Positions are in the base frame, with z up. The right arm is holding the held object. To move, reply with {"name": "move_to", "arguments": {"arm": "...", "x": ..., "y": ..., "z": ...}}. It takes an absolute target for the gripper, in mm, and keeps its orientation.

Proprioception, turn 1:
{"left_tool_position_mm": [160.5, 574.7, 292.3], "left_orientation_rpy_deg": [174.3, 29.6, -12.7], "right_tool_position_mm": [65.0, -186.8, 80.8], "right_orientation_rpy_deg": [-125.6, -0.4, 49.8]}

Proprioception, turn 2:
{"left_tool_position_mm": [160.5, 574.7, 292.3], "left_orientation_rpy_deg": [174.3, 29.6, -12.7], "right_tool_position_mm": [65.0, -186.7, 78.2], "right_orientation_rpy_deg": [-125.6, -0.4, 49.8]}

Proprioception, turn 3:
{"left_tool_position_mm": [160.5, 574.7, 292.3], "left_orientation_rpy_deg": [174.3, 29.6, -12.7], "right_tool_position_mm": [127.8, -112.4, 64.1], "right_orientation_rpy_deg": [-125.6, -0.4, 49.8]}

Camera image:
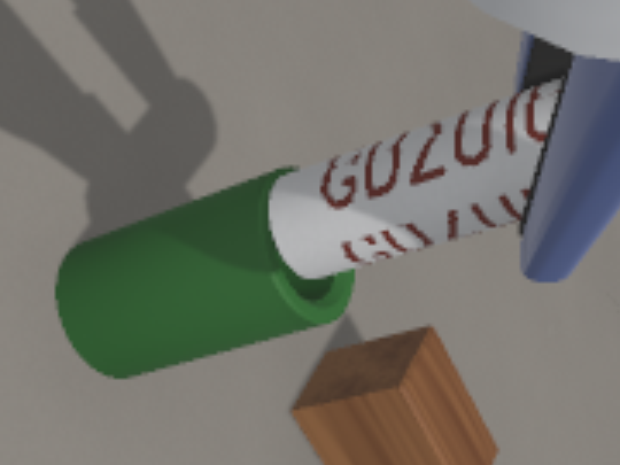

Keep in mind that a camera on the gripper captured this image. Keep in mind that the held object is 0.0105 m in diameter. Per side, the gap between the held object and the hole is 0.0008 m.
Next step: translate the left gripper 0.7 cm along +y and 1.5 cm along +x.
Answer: {"name": "move_to", "arguments": {"arm": "left", "x": 175.5, "y": 581.7, "z": 292.3}}
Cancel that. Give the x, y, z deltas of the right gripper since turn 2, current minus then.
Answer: [62.8, 74.3, -14.1]
